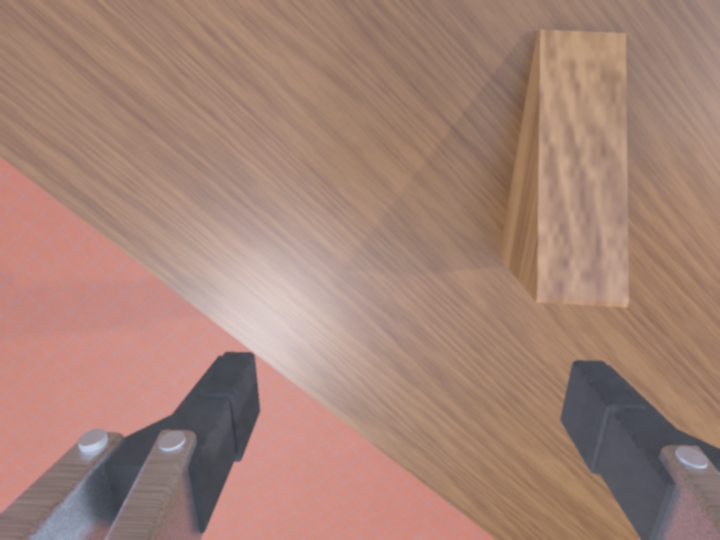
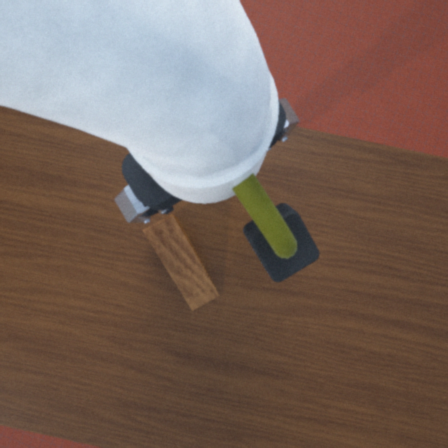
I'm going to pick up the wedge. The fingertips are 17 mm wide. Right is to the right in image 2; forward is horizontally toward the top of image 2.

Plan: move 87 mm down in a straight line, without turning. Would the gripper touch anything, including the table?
Yes
